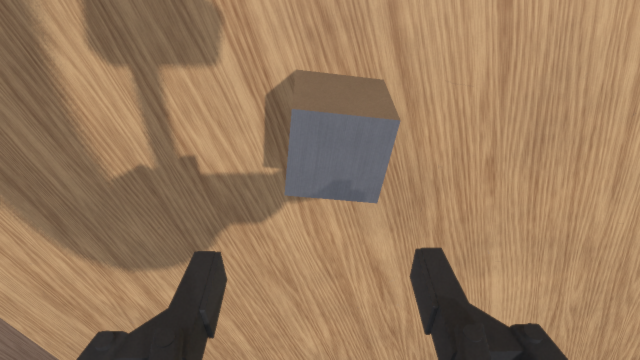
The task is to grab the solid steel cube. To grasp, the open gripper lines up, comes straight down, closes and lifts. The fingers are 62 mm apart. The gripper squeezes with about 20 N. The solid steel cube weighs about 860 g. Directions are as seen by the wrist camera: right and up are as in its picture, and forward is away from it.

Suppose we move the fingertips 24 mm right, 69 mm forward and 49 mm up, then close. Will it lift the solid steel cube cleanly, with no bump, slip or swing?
No.

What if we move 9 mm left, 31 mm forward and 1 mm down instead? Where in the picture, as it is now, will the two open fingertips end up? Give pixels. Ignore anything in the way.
(223, 250) and (372, 247)

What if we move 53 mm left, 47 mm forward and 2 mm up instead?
(135, 236) and (270, 234)

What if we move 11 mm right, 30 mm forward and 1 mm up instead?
(269, 247) and (420, 244)

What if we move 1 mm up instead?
(224, 262) and (412, 259)
